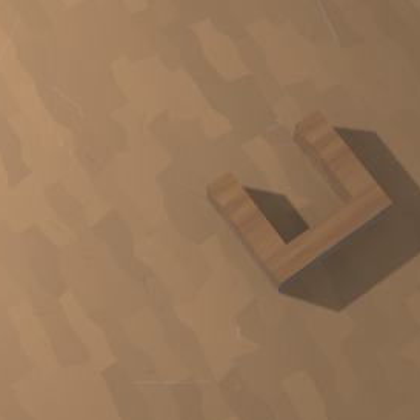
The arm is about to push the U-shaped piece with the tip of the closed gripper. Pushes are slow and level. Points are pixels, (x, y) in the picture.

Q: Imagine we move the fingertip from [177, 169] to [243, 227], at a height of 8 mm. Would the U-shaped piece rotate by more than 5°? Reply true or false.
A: true
